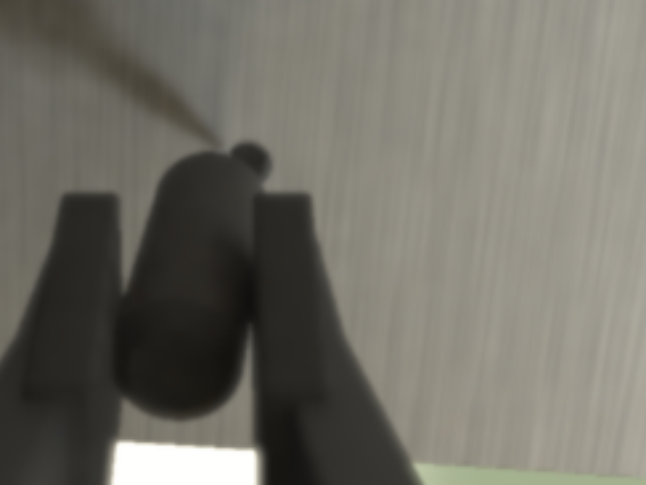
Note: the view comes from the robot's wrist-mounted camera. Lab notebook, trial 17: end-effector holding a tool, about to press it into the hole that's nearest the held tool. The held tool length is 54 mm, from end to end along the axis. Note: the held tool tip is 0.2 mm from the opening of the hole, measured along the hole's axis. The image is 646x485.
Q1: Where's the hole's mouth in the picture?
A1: (245, 164)

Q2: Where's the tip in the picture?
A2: (223, 149)

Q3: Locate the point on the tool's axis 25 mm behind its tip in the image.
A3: (203, 236)

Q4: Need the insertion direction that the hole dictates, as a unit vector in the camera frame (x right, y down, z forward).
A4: [0.04, -0.44, 0.90]

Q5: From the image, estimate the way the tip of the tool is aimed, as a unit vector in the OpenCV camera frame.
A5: [0.07, -0.42, 0.91]

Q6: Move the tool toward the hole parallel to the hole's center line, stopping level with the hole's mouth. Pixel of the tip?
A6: (223, 148)

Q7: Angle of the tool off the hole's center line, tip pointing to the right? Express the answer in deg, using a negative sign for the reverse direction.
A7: 2

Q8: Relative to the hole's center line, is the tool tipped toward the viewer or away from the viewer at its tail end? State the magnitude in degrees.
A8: Toward, 1°

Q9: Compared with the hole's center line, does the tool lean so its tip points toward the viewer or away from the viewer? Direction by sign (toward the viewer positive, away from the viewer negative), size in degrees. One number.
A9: -1

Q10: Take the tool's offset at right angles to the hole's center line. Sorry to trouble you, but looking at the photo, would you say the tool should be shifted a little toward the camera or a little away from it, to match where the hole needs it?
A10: away

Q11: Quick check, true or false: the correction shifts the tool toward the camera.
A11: False

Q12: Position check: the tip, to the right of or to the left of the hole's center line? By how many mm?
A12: Left, 2.6 mm
